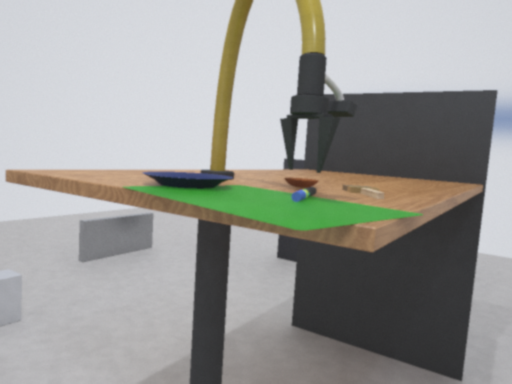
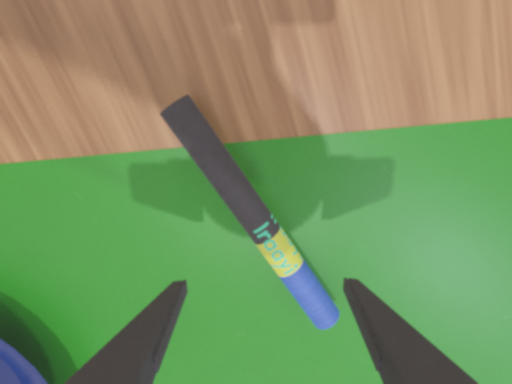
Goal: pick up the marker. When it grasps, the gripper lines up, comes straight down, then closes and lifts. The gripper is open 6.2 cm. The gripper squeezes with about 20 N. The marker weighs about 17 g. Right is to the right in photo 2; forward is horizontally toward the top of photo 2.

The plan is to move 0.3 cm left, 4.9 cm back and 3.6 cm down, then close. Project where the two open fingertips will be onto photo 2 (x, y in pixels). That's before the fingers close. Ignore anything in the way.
(203, 320) and (313, 319)

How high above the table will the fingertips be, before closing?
1.2 cm

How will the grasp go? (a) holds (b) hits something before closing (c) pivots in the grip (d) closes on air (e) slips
b
